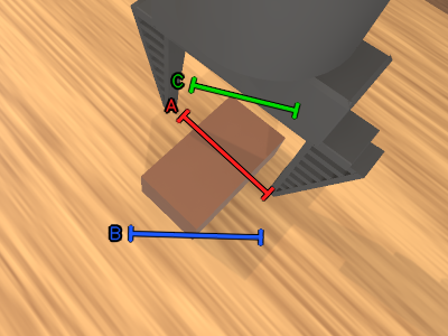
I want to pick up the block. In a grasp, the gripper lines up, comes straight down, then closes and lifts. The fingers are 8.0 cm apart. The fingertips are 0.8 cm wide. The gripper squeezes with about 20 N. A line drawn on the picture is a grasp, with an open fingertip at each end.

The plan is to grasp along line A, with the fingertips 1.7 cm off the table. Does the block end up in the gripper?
Yes.
